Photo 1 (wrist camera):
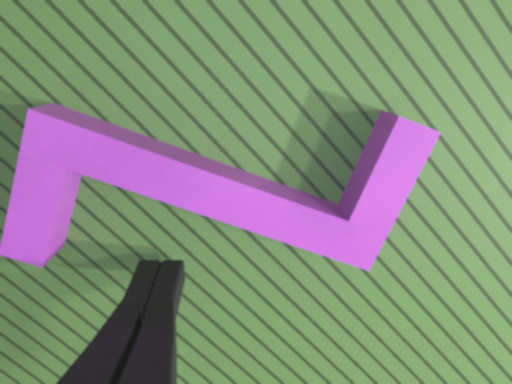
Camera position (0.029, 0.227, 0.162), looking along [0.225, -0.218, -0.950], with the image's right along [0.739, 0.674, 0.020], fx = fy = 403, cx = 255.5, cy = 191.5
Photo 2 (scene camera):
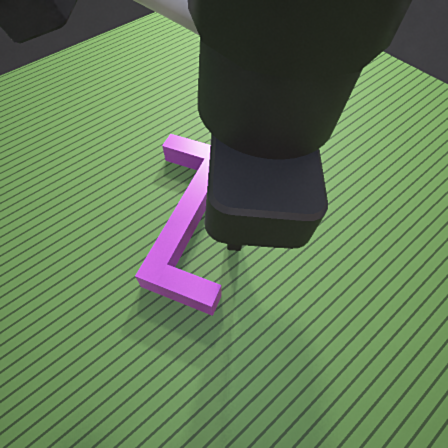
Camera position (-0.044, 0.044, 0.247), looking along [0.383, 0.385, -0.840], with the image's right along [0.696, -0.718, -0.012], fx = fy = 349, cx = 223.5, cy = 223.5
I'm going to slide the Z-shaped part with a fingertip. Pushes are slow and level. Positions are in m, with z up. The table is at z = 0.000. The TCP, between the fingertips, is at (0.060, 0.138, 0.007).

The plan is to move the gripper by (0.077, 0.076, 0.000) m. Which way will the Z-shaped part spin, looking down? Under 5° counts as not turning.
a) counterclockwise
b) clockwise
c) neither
c

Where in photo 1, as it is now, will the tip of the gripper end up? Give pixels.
(413, 259)

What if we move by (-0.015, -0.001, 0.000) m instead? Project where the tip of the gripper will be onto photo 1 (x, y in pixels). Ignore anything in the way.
(132, 249)

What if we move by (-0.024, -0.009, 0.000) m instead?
(103, 251)

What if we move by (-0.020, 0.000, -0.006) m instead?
(128, 236)

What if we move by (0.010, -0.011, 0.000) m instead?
(165, 299)

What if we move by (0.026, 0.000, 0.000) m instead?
(208, 304)
